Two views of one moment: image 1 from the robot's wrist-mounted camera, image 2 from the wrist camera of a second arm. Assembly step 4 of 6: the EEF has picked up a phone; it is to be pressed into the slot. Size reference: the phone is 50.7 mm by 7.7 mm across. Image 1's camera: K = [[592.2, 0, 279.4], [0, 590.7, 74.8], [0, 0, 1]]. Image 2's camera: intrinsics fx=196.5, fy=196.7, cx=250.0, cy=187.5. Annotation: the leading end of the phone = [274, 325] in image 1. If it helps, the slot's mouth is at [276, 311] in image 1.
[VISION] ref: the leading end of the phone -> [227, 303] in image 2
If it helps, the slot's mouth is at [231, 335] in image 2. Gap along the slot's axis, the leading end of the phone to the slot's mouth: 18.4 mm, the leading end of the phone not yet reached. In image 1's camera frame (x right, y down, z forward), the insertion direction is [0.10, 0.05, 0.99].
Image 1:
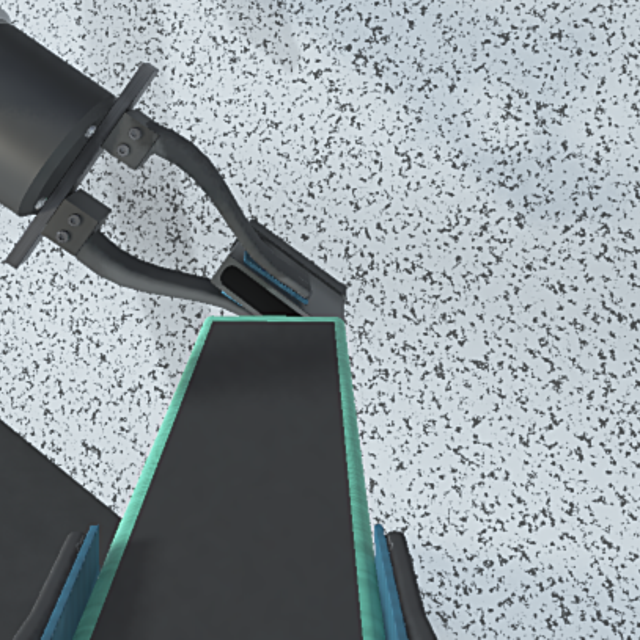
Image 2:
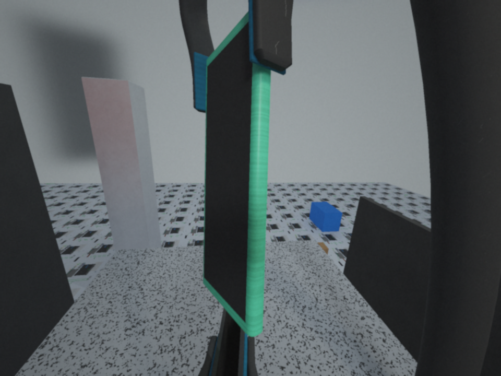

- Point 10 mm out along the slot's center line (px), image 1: [273, 320]
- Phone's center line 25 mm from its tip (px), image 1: [269, 360]
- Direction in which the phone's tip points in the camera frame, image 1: [0.05, -0.02, 1.00]
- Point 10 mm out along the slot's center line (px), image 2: [230, 318]
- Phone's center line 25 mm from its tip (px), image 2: [228, 254]
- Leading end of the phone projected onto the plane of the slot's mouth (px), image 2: [228, 335]
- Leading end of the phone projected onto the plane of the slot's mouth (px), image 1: [279, 308]
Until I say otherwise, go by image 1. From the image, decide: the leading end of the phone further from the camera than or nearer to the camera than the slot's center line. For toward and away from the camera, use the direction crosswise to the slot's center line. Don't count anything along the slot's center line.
Nearer
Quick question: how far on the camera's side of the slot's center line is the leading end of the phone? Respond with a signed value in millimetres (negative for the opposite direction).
1
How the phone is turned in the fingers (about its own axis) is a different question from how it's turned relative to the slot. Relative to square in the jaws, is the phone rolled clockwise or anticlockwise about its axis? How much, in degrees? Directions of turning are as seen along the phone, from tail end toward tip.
0 degrees
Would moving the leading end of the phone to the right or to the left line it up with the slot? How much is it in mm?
1 mm left
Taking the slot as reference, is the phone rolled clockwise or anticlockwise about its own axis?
Anticlockwise
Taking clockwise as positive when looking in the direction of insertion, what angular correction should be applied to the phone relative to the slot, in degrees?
36°
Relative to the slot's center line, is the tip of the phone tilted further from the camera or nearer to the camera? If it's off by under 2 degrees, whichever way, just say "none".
Nearer
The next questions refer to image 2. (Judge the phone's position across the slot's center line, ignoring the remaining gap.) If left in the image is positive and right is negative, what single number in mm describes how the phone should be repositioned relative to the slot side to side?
-2 mm
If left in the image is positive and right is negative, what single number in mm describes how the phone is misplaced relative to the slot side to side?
+2 mm
